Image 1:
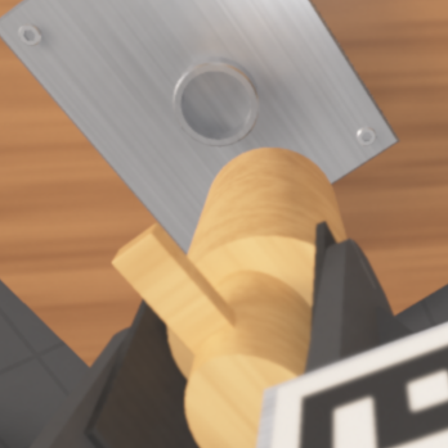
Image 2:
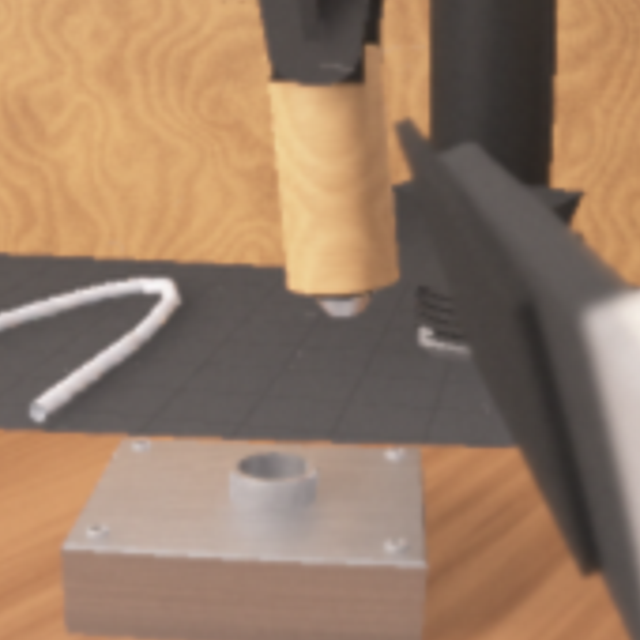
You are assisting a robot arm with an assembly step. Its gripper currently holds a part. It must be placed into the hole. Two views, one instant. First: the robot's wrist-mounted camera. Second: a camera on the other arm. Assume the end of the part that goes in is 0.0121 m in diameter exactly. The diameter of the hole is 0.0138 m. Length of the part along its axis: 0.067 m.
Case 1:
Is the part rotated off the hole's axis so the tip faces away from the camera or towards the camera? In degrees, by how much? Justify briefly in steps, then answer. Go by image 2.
If it were straight, the part would be seen about 75° from end-on
It's seen about 77° from end-on
Its tail end leans 77 - 75 = 2° away from the camera, so its tip points towards the camera
So: towards, 2 degrees
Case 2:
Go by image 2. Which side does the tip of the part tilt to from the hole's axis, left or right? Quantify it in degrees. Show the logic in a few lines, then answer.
Tip at [345, 311]
30 mm back along its center line: [332, 152]
If it were straight, that would be at [346, 152]
The difference has a component of 13.8 px left
At about 5.47 px/mm, that's 13.8 / 5.47 = 2.5 mm
Its tail end leans asin(2.5 / 30) = 5° that way, so its tip points right
So: right, 5 degrees
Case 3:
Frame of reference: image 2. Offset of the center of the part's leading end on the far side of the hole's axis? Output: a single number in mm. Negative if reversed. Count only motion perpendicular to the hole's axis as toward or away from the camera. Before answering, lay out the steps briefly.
Image 2: tip at [345, 311], hole at [273, 465]
Image 1: tip at [272, 200], hole at [216, 106]
Let g be the gap along the axis, d the offset away from image 2's camera, and s the offset to the right in image 2
s ≈ 13.3 mm
In image 2 it looks 28.7 mm out along the axis: 0.92 g + 0.38 d - 0.01 s = 28.7
In image 1 it looks 12.8 mm out along the axis: 0.25 g - 0.77 d + 0.58 s = 12.8
Solving: g = 30.0 mm, d = 3.1 mm
So: 3.1
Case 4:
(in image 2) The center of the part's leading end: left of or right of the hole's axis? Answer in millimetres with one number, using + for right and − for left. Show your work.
Tip at [345, 311], hole at [273, 465]
Gap along the axis ≈ 29.9 mm
Pushed straight in, it lands at [342, 460]
Its miss has a component of 68.9 px right
Scale that way ≈ 5.16 px/mm
Offset = 68.9 / 5.16 = 13.4 mm
So: 13.4
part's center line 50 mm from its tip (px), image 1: [268, 337]
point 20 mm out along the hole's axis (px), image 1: [209, 134]
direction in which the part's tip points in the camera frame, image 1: [-0.08, -0.34, 0.94]
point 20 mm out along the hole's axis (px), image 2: [274, 366]
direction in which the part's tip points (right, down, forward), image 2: [0.12, 0.97, 0.21]
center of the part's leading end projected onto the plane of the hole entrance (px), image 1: [270, 148]
